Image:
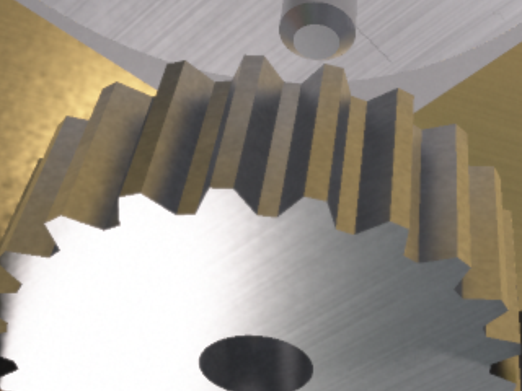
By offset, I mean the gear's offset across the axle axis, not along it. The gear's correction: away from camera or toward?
Toward the camera.
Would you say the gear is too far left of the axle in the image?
Yes
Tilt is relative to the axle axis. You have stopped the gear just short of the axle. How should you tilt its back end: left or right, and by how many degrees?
Right, 2°
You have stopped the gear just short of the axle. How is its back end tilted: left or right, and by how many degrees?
Left, 2°
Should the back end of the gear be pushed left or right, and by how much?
Right, 2°
